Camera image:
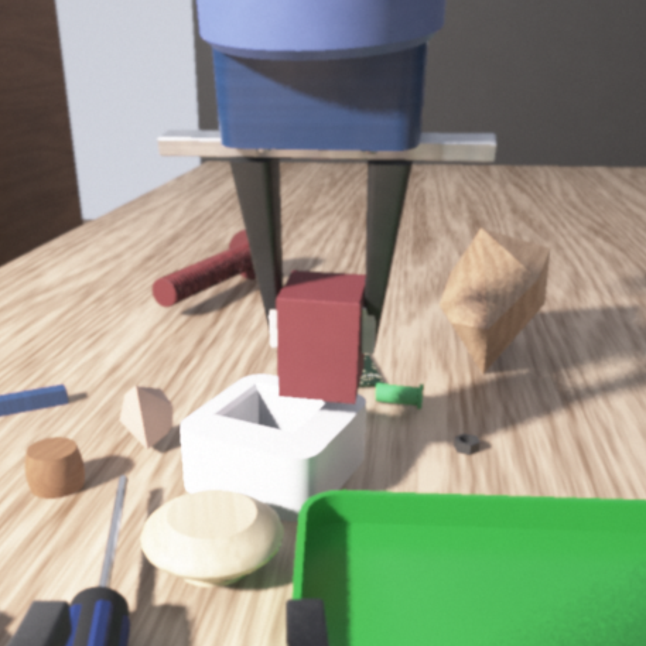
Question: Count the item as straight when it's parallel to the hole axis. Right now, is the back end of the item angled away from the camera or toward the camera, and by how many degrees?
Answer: Toward the camera, 5 degrees
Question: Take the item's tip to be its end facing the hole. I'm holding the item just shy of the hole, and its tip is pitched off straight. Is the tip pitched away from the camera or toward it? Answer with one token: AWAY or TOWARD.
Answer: AWAY
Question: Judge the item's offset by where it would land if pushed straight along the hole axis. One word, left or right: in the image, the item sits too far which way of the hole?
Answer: right
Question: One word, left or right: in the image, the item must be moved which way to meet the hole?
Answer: left
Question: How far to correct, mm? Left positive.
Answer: 19.7 mm
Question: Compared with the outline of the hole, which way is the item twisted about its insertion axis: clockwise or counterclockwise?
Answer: It's twisted counterclockwise.
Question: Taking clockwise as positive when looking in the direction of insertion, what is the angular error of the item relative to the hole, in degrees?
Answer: -16°
